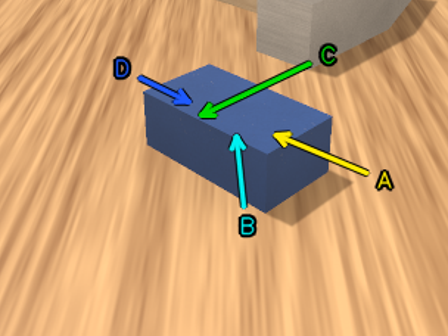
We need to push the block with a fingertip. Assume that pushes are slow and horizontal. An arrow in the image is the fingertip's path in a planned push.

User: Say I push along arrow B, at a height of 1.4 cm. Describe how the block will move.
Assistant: It slides, and turns counterclockwise by about 25° (seen from above).
